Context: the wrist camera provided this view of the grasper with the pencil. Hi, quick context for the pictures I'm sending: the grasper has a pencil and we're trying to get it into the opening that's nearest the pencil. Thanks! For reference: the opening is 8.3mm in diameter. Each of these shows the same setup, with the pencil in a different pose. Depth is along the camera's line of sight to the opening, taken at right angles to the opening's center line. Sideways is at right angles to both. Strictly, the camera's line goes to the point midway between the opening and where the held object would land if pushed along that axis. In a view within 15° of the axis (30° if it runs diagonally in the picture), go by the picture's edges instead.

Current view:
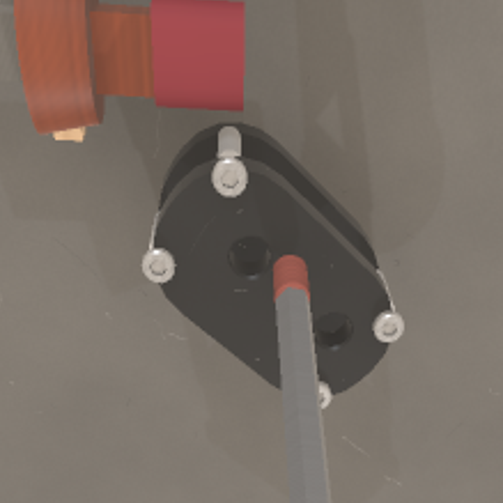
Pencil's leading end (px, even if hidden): (289, 267)
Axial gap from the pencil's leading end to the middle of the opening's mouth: 2 mm

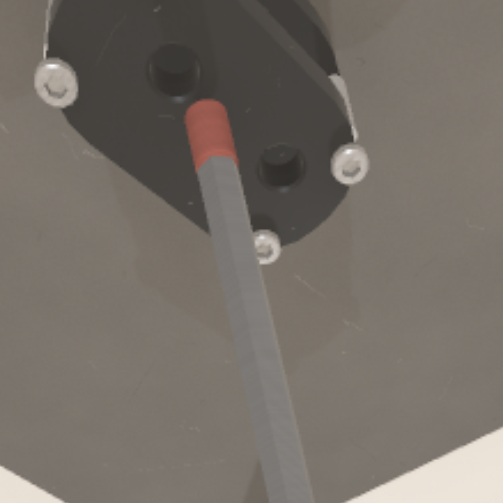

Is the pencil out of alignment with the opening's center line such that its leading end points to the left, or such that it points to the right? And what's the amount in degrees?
8 degrees left
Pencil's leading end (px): (204, 112)
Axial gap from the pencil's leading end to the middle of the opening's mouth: 2 mm

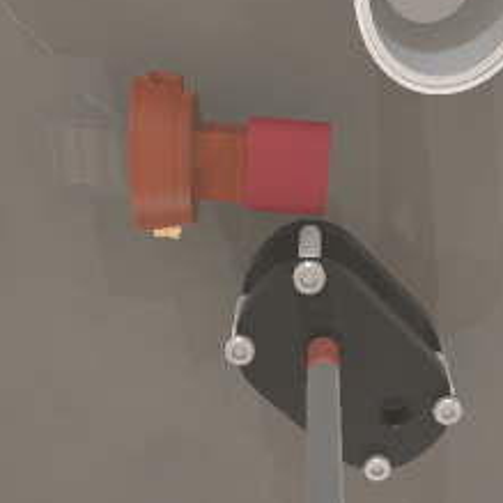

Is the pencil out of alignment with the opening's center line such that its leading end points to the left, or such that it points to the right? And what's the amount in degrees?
0 degrees
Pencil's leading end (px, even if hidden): (323, 350)
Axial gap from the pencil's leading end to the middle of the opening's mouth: 2 mm

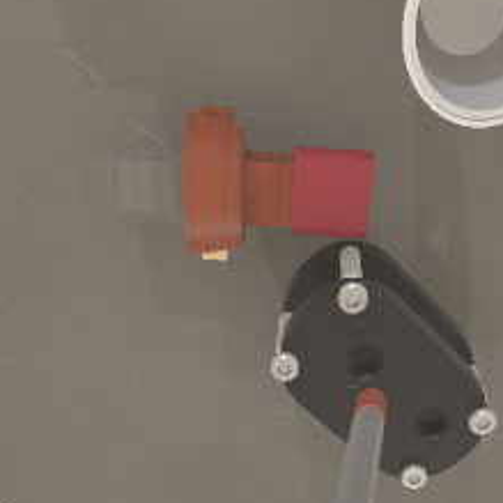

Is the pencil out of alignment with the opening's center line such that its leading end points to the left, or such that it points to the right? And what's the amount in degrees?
6 degrees right
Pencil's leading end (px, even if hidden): (372, 401)
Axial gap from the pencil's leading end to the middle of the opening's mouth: 10 mm

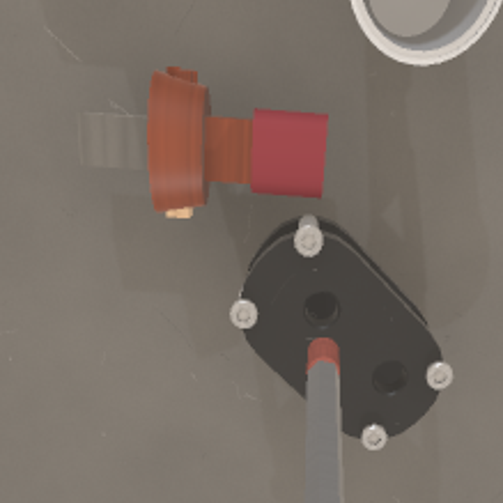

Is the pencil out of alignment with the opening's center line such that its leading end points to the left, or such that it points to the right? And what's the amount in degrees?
1 degree right
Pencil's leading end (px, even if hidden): (323, 350)

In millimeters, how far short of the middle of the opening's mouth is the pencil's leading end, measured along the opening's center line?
Unclear from nearly end-on: probably 17 to 40 mm. A look from the side would help.

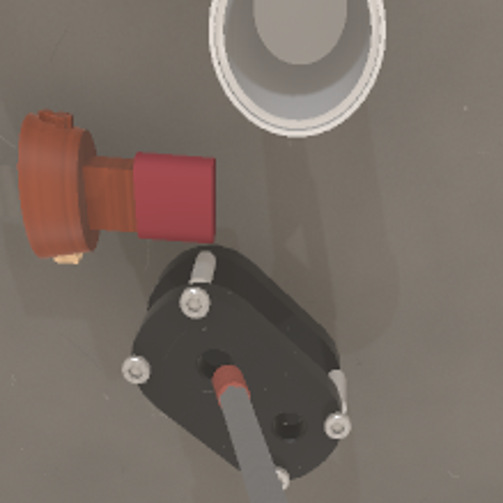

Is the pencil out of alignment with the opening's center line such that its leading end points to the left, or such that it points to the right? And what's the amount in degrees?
12 degrees left
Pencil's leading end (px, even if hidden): (227, 378)
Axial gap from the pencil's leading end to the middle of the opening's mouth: 12 mm

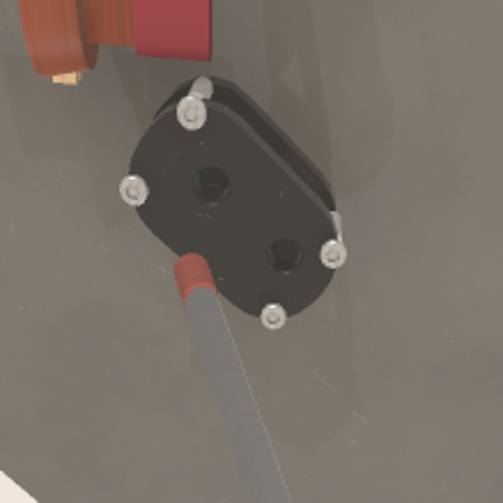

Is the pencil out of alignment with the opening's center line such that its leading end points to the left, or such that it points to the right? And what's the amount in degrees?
21 degrees left
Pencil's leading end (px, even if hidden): (190, 266)
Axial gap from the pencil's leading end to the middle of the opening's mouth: 48 mm
